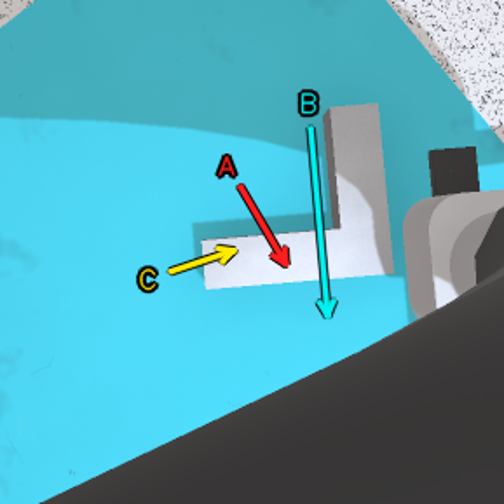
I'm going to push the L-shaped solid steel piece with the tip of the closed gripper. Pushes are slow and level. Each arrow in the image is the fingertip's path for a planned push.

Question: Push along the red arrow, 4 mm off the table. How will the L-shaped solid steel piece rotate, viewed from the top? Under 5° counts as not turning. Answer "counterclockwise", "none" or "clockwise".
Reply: counterclockwise
